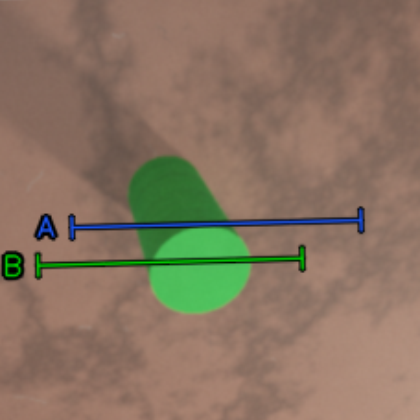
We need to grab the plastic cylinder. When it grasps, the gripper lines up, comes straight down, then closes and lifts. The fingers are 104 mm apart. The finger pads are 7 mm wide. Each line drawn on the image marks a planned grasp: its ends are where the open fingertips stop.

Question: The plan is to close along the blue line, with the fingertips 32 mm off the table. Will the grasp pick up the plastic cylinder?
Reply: Yes
